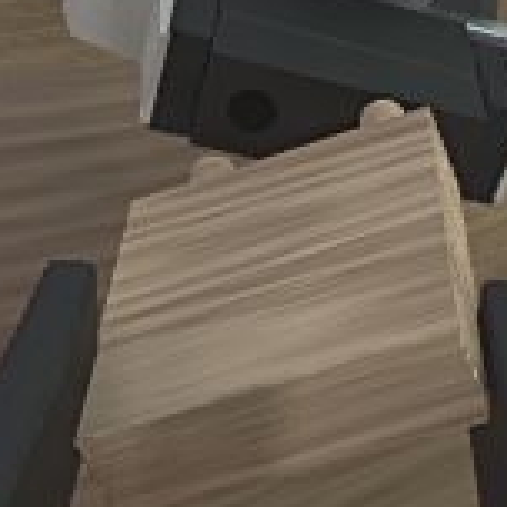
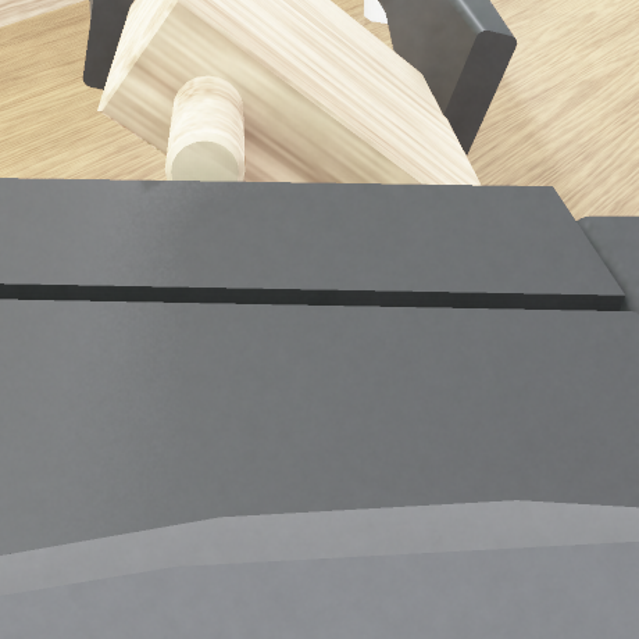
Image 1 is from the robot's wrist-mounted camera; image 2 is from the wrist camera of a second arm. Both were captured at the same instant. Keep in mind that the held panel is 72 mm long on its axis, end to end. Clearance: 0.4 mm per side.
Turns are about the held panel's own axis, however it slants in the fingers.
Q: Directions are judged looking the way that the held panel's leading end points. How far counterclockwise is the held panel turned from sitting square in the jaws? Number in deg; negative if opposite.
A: +24
